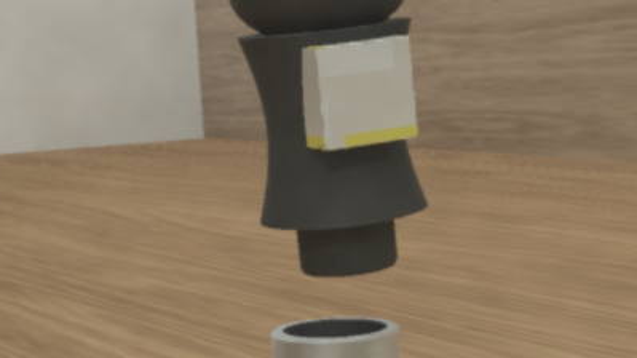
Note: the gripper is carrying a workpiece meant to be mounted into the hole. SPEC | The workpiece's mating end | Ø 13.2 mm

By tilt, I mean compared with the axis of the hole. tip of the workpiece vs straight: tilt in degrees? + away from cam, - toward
+3°

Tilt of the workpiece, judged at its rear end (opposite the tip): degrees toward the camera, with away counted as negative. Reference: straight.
3°

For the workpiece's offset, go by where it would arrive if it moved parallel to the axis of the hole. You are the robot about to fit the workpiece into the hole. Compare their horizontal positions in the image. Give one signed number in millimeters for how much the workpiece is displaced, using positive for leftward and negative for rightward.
-2.3 mm

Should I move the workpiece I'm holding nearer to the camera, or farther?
I should move it nearer.

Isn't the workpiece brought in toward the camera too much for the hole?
No

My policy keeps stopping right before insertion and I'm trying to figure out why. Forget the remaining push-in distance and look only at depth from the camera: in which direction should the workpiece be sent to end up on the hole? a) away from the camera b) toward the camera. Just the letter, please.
b

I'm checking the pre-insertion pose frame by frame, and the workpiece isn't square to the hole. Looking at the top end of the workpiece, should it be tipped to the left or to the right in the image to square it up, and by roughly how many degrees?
To the right, about 3°
